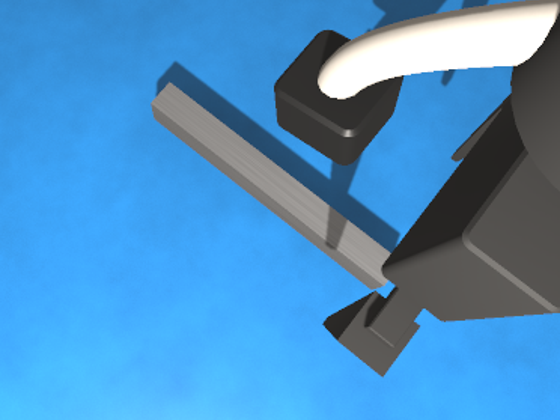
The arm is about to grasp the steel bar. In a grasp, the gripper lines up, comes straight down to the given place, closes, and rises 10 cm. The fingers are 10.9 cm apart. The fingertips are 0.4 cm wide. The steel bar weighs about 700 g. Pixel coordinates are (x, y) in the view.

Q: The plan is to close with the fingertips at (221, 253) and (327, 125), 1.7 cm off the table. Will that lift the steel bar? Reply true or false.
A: true
